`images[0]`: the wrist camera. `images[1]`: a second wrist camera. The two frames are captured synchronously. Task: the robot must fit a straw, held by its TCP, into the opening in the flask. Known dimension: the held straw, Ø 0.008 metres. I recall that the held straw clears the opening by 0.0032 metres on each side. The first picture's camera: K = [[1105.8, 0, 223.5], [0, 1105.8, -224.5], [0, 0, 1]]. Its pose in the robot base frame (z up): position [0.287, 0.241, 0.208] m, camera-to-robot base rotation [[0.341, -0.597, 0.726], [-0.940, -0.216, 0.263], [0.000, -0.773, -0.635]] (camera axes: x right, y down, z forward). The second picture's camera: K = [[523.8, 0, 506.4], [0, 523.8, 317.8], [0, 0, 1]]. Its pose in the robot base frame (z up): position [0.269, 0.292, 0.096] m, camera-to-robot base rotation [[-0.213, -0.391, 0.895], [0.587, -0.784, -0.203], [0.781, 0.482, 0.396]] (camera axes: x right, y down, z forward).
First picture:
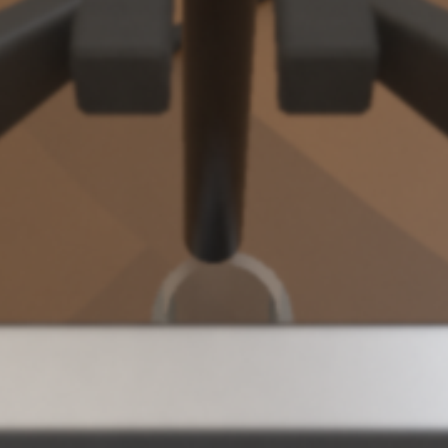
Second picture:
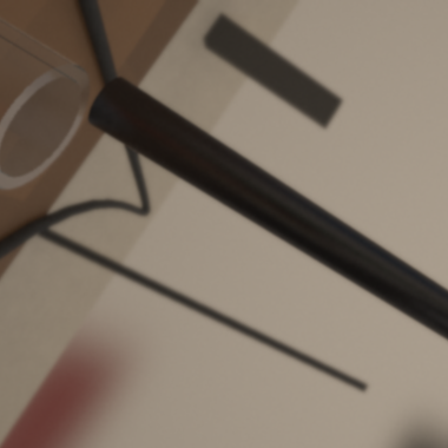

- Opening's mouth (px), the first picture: [222, 318]
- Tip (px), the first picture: [212, 234]
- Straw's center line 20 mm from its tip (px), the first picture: [215, 154]
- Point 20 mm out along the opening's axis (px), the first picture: [222, 238]
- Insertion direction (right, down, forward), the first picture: [0.00, 0.77, 0.63]
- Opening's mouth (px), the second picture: [42, 127]
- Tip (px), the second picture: [107, 101]
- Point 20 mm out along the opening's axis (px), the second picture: [205, 218]
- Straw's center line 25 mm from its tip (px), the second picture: [276, 207]
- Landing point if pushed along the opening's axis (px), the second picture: [95, 94]
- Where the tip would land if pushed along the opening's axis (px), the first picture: [213, 240]
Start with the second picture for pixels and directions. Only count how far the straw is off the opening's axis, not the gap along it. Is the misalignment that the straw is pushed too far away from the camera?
Yes
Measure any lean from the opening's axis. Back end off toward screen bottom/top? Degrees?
Toward screen bottom, 1.7°
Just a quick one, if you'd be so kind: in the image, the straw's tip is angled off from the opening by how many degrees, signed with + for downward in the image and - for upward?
-1.7°
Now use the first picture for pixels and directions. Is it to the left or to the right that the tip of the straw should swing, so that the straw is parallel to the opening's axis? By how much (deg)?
1.2° right
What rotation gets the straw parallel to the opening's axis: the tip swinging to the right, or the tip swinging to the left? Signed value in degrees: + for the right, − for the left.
1.2
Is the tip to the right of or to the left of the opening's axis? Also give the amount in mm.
1 mm left
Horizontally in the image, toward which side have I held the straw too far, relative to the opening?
The left.
